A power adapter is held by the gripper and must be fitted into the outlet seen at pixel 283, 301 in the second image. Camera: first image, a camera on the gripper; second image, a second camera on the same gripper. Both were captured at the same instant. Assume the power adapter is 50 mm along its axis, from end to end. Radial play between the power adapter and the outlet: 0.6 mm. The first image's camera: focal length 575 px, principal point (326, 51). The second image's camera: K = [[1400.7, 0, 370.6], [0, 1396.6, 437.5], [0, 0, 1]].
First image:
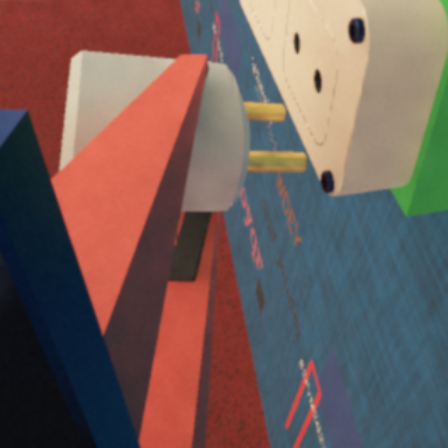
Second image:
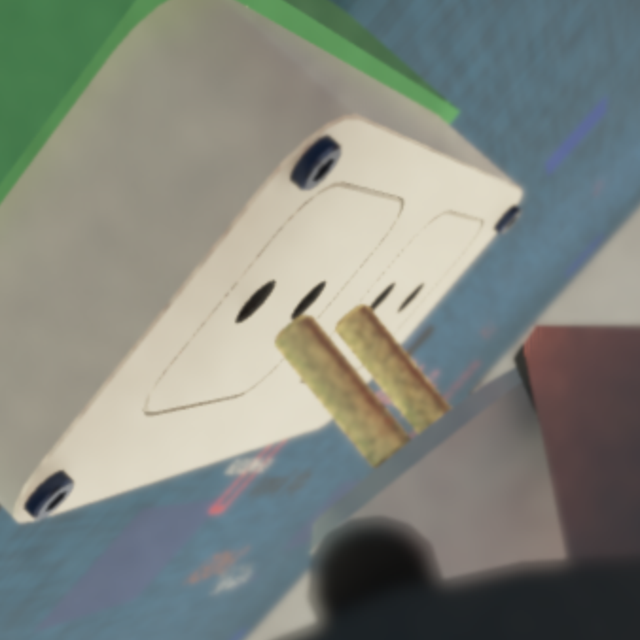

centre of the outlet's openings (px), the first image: (306, 61)
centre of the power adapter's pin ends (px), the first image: (293, 136)
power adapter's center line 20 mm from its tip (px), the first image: (209, 132)
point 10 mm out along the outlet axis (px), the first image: (270, 63)
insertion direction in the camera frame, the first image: [0.94, -0.05, 0.35]
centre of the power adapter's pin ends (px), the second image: (321, 319)
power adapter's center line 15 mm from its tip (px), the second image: (418, 440)
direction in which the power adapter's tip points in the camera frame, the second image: [-0.62, -0.78, 0.06]
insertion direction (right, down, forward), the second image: [-0.73, -0.67, 0.12]
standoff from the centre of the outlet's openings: 10 mm
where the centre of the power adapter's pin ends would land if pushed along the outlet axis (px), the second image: (250, 255)
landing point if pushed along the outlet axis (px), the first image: (331, 132)
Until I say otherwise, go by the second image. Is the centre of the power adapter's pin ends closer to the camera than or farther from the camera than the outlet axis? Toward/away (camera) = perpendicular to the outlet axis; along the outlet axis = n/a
closer
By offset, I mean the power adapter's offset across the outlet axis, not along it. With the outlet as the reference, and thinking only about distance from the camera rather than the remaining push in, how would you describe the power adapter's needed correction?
Further from the camera
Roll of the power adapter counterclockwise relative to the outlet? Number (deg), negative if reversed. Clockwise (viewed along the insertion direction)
2
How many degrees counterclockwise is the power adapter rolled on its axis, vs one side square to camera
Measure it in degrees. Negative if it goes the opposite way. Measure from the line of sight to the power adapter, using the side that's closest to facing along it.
16
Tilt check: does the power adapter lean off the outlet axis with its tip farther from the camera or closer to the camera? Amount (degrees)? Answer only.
3° closer
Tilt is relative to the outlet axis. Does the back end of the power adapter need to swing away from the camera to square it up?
No
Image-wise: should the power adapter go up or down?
Down
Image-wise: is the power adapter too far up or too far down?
Too far up
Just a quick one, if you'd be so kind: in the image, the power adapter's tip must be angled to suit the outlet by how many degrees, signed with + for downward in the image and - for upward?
+9°
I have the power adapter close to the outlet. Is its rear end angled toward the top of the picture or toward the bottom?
Bottom
